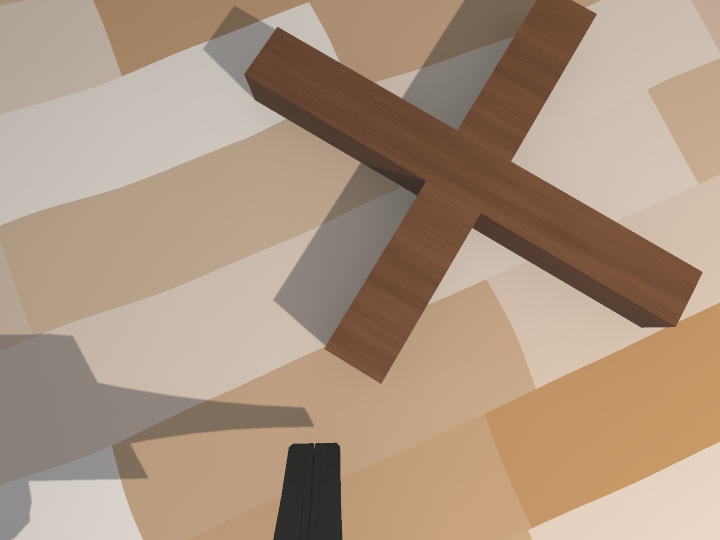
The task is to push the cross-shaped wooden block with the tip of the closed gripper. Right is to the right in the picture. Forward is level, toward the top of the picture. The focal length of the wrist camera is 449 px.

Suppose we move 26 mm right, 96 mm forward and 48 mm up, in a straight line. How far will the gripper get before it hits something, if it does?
All the way

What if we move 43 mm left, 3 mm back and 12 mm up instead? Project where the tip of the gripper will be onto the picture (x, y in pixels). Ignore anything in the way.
(136, 474)

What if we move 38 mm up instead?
(300, 495)
